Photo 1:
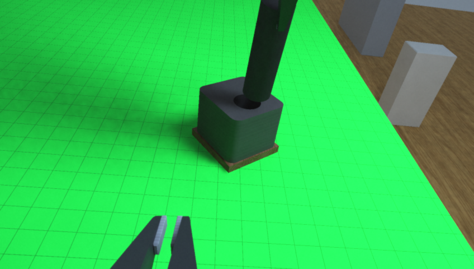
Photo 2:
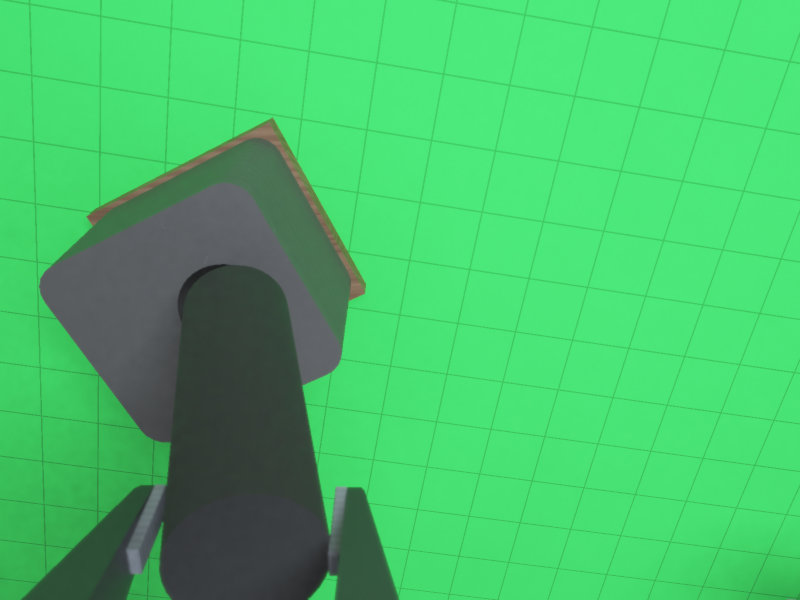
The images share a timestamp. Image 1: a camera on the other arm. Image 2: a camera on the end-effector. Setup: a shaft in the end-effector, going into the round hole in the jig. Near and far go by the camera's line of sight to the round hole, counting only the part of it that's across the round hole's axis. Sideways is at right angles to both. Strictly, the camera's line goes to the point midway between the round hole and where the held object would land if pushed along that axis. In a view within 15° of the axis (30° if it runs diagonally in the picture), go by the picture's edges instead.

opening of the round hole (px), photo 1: (247, 101)
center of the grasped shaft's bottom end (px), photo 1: (256, 92)
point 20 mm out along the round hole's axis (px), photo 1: (250, 82)
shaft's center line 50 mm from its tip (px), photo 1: (268, 44)
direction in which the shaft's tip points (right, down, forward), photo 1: [-0.14, 0.65, 0.74]
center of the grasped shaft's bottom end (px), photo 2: (236, 312)
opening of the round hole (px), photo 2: (226, 309)
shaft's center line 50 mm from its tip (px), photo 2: (241, 427)
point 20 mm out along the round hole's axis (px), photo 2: (210, 344)
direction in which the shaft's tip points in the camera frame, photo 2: [-0.20, -0.42, 0.88]
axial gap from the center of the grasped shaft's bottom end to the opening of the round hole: 13.6 mm
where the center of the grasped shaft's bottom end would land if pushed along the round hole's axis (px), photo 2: (246, 290)
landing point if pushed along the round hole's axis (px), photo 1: (254, 105)
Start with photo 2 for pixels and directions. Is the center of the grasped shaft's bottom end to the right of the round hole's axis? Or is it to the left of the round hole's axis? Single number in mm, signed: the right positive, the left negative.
2.6
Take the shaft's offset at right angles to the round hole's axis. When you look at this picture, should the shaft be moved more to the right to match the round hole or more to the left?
left
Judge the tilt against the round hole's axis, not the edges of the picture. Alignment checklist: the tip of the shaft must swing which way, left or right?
right
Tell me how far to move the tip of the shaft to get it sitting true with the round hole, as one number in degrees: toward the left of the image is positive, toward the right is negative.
-11°
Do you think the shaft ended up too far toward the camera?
Yes
